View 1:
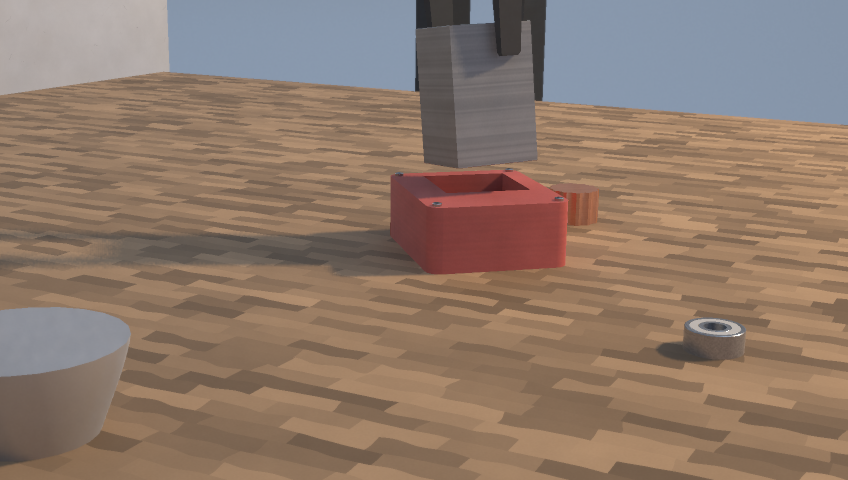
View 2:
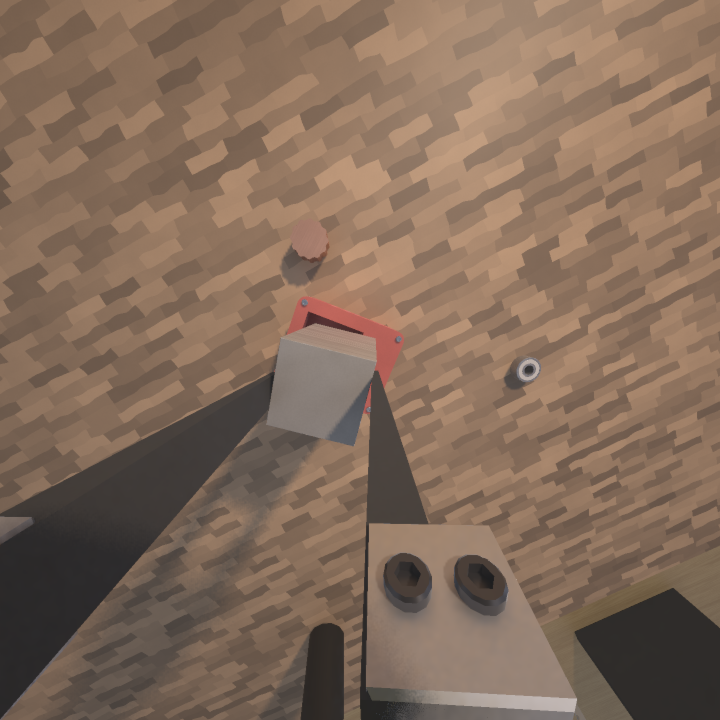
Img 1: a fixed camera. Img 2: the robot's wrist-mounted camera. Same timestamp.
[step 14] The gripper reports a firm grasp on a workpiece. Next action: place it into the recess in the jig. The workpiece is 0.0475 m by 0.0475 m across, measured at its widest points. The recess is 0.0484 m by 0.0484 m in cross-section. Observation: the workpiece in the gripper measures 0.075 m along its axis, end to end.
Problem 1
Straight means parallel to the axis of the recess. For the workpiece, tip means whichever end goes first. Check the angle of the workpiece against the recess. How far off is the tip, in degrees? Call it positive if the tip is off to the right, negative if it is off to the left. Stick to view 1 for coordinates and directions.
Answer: +5°
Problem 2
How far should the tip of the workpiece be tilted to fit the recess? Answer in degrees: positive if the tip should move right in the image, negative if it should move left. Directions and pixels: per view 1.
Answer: -5°
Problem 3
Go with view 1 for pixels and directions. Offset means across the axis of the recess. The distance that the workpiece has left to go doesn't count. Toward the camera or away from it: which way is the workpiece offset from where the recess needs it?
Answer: Toward
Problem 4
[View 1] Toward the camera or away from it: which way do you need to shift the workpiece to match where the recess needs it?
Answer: Away
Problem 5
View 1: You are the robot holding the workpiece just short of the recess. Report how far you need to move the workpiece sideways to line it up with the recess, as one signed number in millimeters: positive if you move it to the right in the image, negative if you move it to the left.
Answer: -2.0 mm
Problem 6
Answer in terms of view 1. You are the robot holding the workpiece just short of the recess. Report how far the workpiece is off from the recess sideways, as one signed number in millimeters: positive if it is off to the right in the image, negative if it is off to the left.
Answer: +2.0 mm
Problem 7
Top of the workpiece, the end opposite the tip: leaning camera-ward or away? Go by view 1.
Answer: Away
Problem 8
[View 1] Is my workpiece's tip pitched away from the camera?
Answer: No.
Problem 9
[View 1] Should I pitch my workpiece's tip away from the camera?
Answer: Yes.
